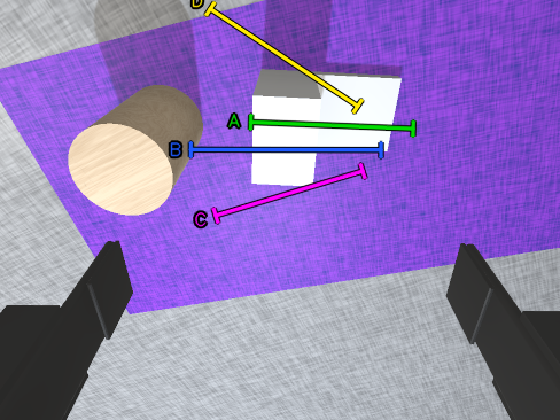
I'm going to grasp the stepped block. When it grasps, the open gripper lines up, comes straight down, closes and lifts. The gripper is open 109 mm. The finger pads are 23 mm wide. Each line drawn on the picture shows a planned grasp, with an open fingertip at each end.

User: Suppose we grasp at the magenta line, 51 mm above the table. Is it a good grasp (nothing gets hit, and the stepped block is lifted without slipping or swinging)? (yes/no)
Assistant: no
